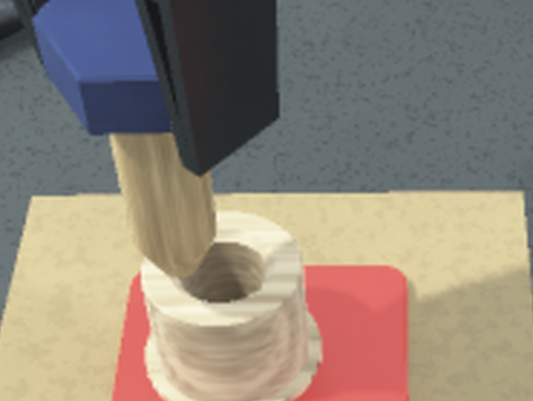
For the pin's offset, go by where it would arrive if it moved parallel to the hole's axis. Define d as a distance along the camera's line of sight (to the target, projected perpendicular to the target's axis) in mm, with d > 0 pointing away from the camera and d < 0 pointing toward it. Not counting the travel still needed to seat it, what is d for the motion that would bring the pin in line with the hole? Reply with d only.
4.2
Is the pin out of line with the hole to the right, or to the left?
left
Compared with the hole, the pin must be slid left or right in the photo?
Right
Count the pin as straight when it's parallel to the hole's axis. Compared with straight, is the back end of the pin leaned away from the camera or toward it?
Toward the camera
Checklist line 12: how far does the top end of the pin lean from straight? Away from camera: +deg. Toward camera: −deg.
-7°
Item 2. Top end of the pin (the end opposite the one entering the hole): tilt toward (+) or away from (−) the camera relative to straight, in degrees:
7°
